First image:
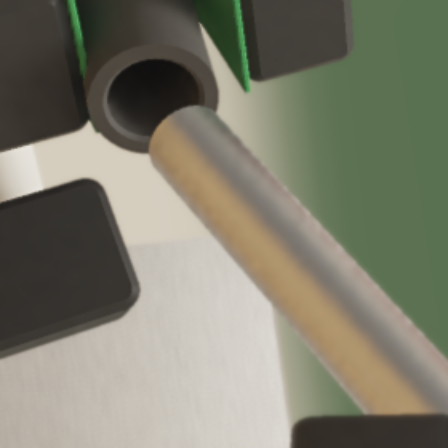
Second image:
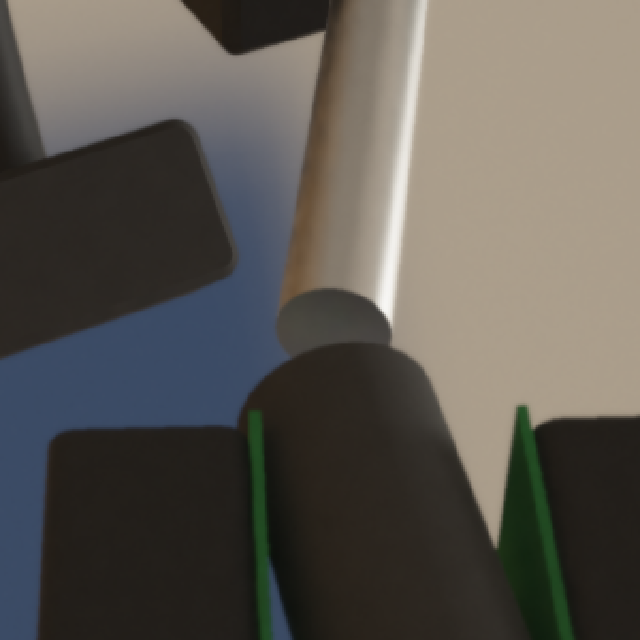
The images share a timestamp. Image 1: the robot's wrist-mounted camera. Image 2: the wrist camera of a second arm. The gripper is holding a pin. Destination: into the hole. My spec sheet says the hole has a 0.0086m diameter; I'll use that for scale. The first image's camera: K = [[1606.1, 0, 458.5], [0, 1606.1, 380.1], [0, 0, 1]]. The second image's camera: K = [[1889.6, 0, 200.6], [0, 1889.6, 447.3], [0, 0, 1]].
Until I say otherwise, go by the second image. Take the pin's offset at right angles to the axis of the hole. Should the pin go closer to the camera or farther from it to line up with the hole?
Closer
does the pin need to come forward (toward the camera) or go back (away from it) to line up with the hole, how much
forward, 1 mm
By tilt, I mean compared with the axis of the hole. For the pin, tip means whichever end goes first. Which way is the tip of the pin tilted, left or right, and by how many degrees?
Left, 18 degrees
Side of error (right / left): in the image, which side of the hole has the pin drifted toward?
Right
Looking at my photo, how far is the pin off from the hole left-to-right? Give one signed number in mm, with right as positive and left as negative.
+2 mm
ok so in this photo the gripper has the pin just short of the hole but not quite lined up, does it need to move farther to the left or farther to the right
farther to the left
